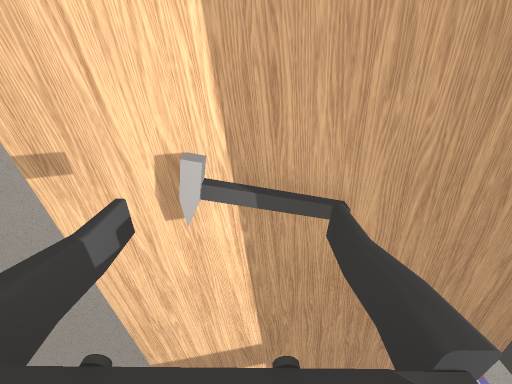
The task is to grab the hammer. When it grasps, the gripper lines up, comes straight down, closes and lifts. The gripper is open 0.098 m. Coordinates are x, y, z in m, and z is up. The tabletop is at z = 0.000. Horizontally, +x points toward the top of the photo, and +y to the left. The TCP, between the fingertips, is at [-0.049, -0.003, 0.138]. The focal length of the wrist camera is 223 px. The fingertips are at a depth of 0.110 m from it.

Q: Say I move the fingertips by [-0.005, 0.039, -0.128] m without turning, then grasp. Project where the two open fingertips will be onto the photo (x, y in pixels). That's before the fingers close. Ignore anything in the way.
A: [154, 147] and [252, 149]

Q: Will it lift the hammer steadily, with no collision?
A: No.
